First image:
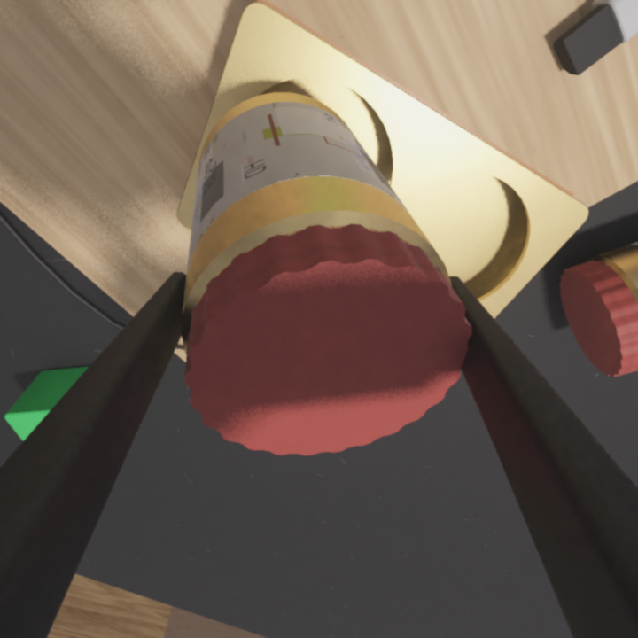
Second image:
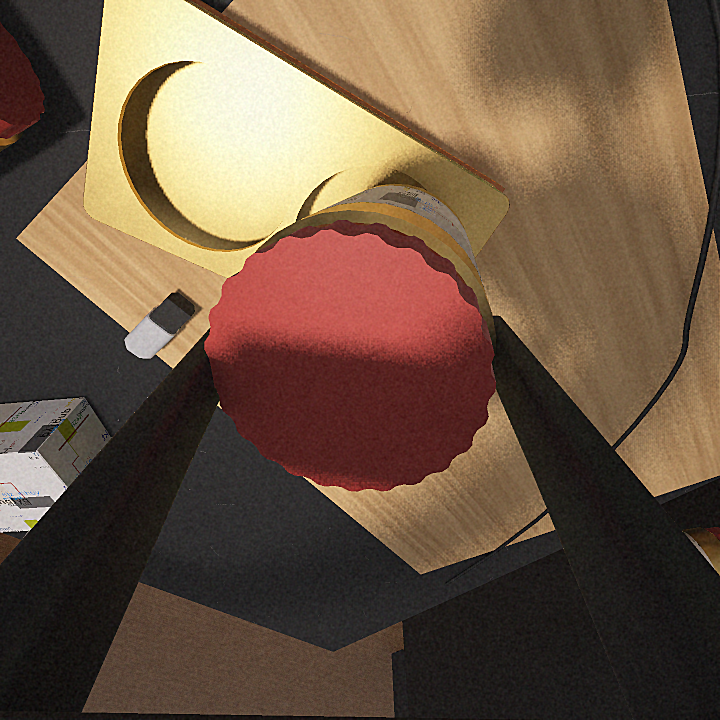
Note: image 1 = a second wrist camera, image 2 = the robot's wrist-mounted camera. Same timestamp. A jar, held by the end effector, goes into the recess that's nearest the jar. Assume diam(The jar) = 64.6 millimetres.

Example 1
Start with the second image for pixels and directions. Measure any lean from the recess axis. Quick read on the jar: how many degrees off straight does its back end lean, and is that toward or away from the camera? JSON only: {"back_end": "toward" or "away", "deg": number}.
{"back_end": "toward", "deg": 9}
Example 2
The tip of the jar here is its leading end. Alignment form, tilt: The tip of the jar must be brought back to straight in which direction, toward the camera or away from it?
The tip must be brought back 9° toward the camera.
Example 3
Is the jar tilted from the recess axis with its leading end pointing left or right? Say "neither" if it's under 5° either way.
Right
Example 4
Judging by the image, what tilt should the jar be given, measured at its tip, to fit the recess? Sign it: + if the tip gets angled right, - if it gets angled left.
-9°
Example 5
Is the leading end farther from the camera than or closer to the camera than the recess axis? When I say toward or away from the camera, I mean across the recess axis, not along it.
Farther
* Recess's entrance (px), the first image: [309, 173]
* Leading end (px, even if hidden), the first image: [282, 181]
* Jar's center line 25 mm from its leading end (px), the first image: [290, 211]
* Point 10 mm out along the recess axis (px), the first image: [309, 180]
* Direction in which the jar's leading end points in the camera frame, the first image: [-0.16, -0.67, 0.73]
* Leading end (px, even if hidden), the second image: [394, 264]
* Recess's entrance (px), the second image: [369, 250]
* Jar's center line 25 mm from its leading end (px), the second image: [387, 280]
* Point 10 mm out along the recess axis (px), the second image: [369, 257]
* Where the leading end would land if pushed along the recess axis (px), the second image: [392, 252]
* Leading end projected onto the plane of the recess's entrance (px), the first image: [285, 171]
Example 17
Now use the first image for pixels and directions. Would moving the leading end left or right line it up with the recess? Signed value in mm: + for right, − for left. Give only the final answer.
10.6
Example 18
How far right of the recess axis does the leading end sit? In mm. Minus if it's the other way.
-10.6
